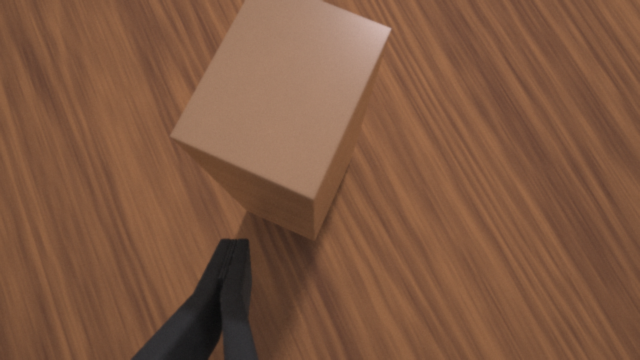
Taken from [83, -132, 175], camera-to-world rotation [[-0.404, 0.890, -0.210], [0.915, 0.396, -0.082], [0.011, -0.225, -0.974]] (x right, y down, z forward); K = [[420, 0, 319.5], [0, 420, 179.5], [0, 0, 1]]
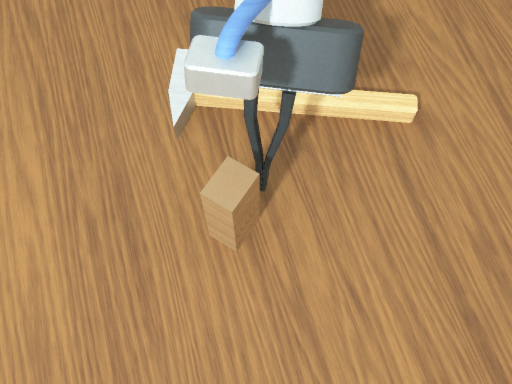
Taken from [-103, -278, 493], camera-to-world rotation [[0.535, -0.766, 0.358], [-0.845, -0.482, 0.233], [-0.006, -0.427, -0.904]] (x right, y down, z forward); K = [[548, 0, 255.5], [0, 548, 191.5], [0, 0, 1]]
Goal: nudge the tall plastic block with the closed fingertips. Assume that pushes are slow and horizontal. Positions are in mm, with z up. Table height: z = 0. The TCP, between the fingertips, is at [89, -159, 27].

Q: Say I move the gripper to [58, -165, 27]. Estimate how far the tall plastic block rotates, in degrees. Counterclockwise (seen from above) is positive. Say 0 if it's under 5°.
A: -28
